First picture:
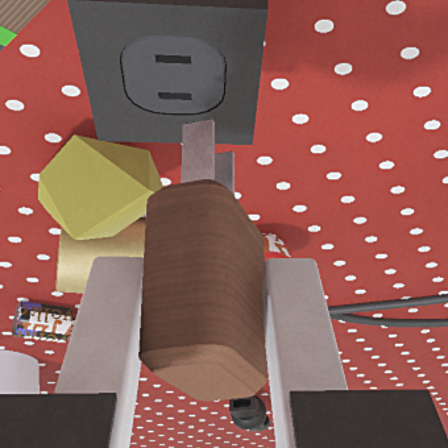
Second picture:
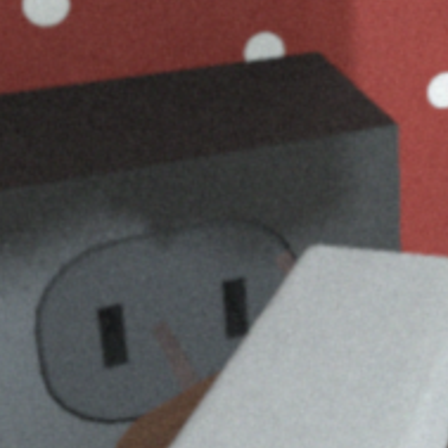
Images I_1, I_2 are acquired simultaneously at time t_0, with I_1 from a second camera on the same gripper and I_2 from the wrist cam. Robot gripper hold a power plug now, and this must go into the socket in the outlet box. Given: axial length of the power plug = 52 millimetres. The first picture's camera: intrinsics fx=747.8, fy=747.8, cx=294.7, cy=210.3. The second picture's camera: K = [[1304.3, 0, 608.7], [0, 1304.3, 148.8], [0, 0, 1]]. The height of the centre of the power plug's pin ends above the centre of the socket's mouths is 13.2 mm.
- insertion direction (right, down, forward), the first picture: [-0.04, -0.89, 0.46]

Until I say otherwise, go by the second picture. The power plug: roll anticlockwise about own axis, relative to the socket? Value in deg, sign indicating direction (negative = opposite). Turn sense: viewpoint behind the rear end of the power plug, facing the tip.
20

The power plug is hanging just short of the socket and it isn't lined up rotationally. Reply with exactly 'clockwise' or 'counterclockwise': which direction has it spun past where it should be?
counterclockwise
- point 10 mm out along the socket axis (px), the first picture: (172, 117)
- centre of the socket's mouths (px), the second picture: (175, 322)
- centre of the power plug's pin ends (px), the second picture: (232, 311)
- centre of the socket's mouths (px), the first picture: (174, 78)
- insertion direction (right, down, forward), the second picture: [-0.51, -0.37, 0.78]

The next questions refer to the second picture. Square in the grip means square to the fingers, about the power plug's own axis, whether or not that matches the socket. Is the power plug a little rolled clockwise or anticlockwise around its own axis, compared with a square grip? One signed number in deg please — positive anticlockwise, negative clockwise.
20
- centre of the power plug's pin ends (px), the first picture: (209, 138)
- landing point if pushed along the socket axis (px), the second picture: (196, 252)
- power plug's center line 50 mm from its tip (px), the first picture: (206, 374)

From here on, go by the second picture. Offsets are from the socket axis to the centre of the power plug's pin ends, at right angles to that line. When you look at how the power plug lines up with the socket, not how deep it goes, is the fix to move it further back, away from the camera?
Yes

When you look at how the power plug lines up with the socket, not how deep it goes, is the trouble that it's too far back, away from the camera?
No
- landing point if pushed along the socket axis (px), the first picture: (210, 87)

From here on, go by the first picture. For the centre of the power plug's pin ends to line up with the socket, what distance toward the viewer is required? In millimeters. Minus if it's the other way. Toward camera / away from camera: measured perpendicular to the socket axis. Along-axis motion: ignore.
2.5

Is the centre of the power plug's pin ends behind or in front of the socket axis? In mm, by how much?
behind, 2.5 mm
